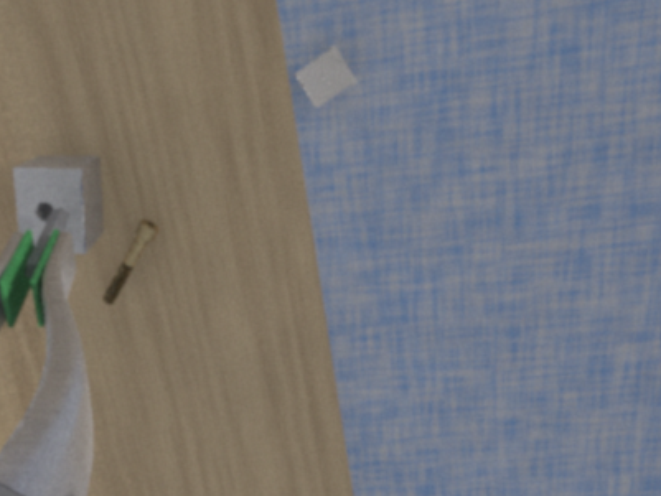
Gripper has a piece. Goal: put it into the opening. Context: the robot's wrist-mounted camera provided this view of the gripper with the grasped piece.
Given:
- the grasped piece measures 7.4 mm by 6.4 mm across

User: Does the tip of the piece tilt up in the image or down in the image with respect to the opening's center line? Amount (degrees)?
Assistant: Up, 12 degrees
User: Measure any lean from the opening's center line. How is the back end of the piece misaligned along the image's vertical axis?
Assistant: Tilted down
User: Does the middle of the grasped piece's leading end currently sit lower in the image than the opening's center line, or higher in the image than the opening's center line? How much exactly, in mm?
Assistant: Higher, 1.5 mm
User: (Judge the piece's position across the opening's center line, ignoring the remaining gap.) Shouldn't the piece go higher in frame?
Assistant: No
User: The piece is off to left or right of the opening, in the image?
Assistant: Right
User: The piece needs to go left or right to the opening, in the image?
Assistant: Left
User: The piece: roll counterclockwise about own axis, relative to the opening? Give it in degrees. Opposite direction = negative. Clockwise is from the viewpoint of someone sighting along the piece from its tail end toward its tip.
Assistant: 13
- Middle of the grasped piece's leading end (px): (60, 215)
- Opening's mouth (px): (45, 212)
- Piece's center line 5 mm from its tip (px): (57, 221)
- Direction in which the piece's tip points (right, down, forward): [0.00, -0.48, 0.88]
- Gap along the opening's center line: 10.4 mm
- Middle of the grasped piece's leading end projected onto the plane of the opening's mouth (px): (68, 209)
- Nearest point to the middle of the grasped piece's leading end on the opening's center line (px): (36, 219)
